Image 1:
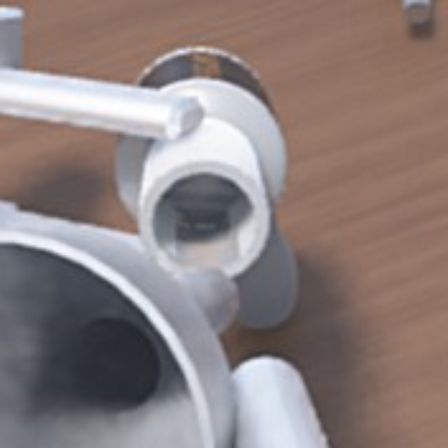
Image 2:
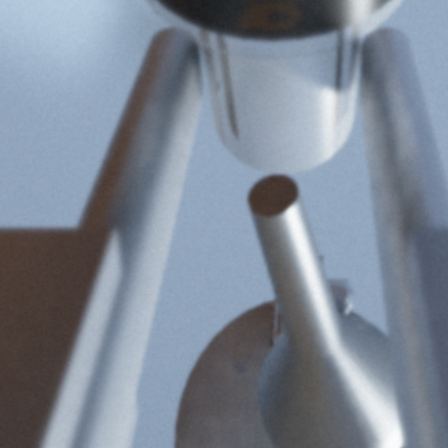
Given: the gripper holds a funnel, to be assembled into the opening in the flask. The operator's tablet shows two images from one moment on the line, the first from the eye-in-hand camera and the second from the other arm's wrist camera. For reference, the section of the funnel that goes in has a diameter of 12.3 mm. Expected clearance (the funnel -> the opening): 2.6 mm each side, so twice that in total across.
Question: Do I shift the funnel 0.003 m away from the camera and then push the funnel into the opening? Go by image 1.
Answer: Not yet. That move goes the wrong way. Tilt the funnel's tail end 13° right and 12° away from the camera, pivoting on its tip. Move the funnel 0.003 m toward the camera. Then push it straight in.
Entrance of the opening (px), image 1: x=203, y=222
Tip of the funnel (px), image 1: x=205, y=299
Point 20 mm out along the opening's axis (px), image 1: x=206, y=260
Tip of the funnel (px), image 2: x=273, y=194
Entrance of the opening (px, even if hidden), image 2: x=283, y=109
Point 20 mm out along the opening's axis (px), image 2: x=286, y=169
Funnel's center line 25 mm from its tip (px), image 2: x=297, y=274
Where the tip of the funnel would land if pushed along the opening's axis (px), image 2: x=267, y=110
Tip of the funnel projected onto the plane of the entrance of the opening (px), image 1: x=202, y=237
